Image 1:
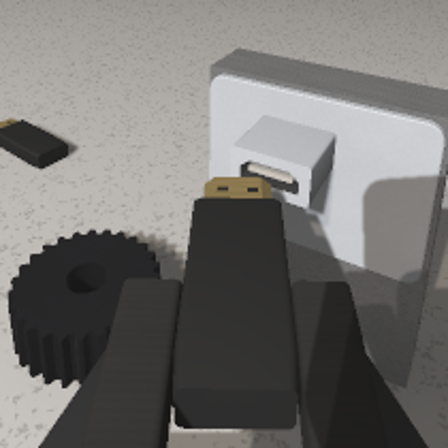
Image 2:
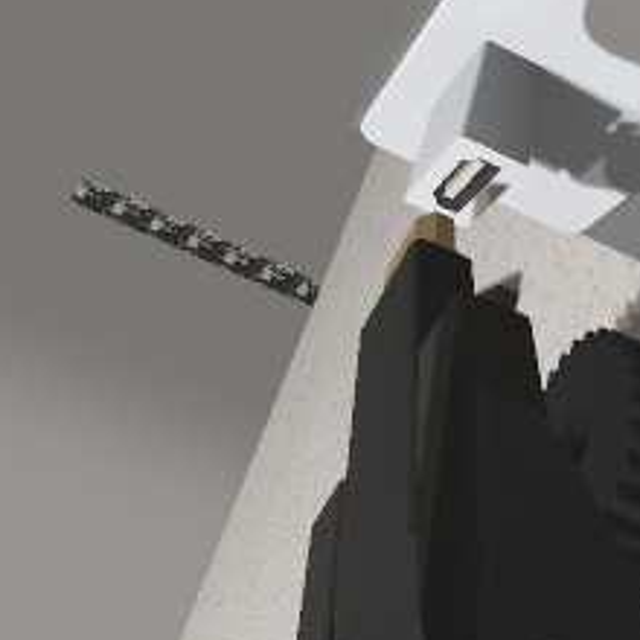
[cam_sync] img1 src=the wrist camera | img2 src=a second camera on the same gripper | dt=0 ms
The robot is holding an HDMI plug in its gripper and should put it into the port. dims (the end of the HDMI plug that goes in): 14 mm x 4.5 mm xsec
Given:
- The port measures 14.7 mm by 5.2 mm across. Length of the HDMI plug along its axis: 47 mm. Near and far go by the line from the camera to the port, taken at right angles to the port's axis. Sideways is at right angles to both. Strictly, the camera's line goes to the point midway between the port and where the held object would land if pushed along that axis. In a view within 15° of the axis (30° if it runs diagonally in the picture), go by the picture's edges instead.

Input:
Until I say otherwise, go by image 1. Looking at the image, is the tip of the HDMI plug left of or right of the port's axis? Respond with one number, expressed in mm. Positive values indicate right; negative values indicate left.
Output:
-4
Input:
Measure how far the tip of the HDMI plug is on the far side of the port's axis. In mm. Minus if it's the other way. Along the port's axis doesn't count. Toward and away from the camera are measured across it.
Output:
-2
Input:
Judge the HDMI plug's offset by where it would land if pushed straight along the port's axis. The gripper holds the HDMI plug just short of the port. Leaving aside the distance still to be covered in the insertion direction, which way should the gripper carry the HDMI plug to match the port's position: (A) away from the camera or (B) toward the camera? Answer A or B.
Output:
A
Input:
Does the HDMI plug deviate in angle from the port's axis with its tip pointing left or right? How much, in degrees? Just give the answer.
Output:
24° left
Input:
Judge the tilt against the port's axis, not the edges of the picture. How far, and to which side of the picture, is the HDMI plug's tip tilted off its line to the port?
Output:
24° to the left
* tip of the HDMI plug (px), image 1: (237,185)
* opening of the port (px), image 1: (268,176)
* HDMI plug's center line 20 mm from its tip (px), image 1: (236,255)
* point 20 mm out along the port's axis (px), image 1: (227,225)
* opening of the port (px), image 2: (462,184)
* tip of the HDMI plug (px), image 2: (415,251)
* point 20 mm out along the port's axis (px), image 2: (430,315)
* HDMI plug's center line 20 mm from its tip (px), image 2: (414,362)
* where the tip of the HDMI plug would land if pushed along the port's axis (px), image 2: (434,182)
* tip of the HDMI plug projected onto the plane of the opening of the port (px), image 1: (260,160)
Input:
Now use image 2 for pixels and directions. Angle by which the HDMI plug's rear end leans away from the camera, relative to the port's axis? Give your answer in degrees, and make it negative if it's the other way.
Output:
-25
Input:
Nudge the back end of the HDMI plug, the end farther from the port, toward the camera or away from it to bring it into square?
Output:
Away from it
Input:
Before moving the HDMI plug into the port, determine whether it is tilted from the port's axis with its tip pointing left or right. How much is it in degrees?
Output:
10° left
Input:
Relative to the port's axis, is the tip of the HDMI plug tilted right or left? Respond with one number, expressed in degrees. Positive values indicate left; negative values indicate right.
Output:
+10
